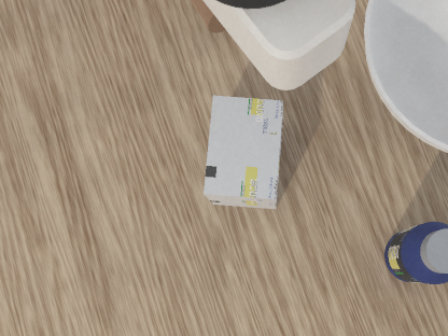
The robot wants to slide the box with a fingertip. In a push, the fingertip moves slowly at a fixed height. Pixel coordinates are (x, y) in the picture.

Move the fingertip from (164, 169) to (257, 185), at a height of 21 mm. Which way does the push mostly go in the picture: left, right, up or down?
right

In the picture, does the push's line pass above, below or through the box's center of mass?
Below it

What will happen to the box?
It slides, and turns counterclockwise by about 55° (seen from above).
